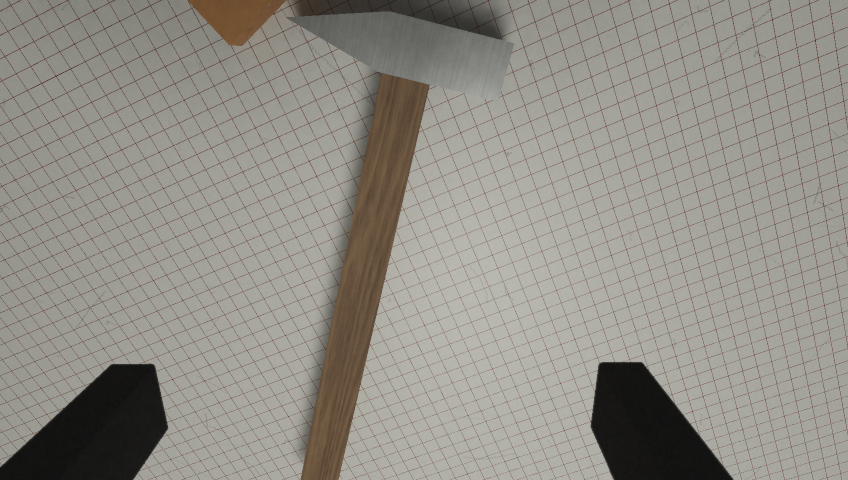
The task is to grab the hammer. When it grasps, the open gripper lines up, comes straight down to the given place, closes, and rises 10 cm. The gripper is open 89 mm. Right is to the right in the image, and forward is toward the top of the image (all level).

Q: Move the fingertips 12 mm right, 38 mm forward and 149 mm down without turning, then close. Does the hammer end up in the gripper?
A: Yes.

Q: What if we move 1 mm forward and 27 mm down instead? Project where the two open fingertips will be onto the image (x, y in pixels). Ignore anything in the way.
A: (211, 327) and (562, 326)

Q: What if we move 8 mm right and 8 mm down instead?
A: (216, 375) and (621, 374)

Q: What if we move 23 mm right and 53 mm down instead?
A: (321, 287) and (616, 286)
